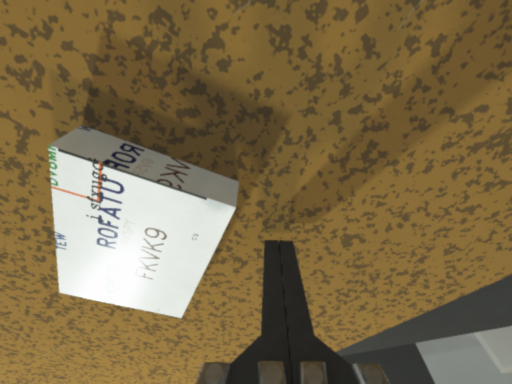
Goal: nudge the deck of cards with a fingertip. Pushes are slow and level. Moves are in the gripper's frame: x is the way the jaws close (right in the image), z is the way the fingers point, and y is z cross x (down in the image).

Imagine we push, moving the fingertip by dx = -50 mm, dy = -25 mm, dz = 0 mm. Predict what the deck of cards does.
It slides, and turns counterclockwise by about 35° (seen from above).

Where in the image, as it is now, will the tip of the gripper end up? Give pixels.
(151, 206)

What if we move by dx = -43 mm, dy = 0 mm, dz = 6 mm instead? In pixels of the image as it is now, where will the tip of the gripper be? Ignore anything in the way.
(183, 240)
